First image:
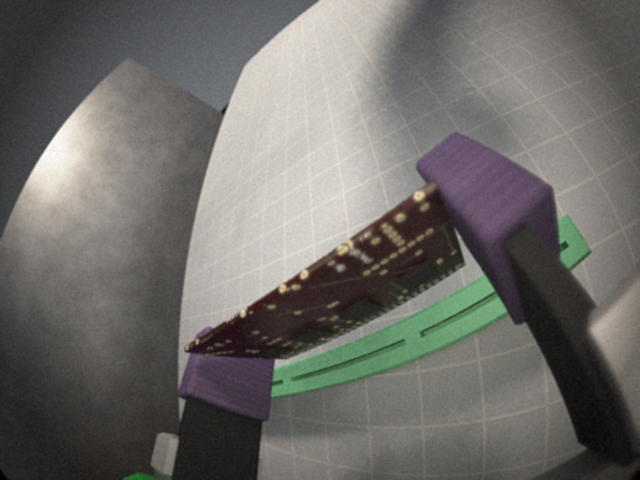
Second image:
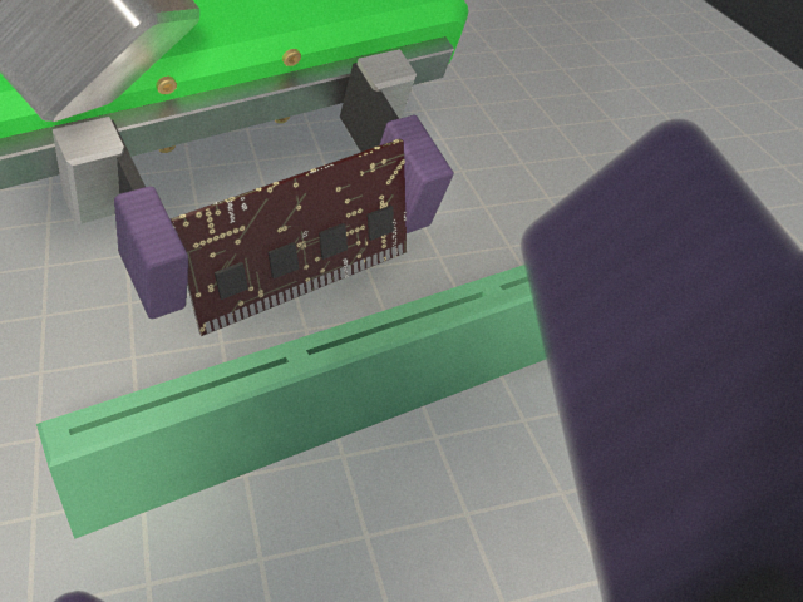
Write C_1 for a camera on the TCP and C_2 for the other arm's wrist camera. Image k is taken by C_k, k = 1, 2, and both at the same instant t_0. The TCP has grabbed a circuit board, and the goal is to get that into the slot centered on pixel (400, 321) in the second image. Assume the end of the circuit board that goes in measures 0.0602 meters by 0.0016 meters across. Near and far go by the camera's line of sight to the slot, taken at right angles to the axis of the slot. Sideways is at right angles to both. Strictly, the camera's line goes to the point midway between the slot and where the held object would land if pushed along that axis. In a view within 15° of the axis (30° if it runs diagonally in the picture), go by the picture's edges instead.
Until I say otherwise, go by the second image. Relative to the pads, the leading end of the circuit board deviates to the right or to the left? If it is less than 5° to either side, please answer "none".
none

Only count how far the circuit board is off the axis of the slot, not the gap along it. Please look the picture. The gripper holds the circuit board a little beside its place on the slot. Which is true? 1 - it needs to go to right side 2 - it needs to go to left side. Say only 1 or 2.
1

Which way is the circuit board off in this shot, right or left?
It's off to the left.

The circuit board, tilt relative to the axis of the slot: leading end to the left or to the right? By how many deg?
right, 3.2°

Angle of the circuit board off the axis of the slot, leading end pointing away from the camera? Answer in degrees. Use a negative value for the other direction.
2.1

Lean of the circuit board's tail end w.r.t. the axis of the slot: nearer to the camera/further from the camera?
nearer

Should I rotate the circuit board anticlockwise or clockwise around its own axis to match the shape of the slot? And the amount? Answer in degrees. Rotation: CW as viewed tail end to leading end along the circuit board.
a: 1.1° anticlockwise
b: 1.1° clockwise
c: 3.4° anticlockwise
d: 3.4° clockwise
d

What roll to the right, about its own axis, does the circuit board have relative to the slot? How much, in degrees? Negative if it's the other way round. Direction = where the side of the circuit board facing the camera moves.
3.4

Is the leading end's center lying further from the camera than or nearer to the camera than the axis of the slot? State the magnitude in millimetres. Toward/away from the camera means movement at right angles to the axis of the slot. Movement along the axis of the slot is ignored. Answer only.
nearer, 19.9 mm

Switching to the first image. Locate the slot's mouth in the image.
(339, 366)

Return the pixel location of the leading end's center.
(364, 321)

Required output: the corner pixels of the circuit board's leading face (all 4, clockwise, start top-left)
(288, 354), (459, 262), (462, 267), (289, 358)

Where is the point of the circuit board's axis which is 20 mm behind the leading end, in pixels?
(321, 313)

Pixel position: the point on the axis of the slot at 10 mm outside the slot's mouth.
(324, 368)

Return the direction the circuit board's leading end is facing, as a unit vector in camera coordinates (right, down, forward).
[0.59, 0.37, 0.71]

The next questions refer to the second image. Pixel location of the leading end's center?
(308, 291)

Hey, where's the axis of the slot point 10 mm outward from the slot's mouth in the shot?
(401, 296)

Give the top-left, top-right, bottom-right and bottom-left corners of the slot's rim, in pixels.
(306, 350), (482, 291), (486, 295), (309, 355)

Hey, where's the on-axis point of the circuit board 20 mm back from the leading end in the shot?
(300, 230)

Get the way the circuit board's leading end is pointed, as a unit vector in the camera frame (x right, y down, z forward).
[0.02, 0.74, 0.67]

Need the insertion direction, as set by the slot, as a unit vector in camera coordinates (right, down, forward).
[-0.03, 0.77, 0.64]

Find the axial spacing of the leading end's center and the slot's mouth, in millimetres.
28.4 mm

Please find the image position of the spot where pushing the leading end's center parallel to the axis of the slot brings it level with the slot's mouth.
(311, 368)

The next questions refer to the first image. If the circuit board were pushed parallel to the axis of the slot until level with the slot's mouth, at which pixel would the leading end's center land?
(402, 323)

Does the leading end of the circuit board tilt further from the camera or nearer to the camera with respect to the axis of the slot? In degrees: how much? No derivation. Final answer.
further, 3.5°

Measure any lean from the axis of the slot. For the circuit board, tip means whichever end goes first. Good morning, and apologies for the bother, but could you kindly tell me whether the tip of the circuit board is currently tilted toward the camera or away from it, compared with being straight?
Away
